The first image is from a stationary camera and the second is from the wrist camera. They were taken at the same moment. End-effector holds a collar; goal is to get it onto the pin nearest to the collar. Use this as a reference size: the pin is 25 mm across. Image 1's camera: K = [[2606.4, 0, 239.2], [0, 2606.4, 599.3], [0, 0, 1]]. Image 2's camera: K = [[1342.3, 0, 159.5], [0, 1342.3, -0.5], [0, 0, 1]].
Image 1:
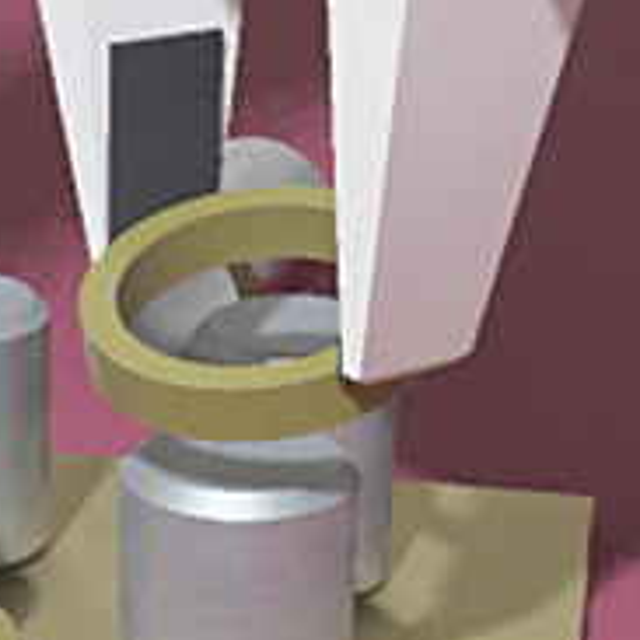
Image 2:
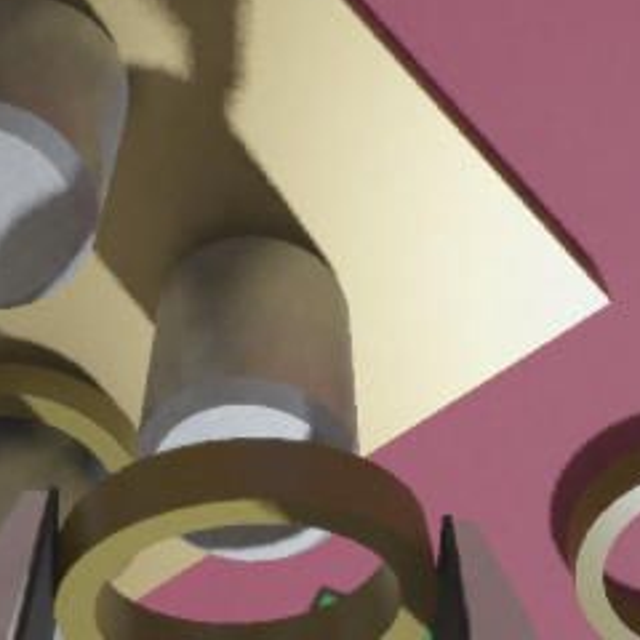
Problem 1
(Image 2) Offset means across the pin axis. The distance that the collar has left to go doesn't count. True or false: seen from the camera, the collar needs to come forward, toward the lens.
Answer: False

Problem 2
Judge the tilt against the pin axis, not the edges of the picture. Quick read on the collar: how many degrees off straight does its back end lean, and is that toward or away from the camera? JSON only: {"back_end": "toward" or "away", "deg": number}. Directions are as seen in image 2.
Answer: {"back_end": "away", "deg": 16}

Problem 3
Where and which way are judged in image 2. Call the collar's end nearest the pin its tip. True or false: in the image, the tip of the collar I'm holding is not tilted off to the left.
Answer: False

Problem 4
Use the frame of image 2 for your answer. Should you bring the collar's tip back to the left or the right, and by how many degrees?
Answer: The right, 7°

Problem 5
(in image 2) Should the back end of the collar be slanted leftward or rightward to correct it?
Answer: It should be slanted leftward.
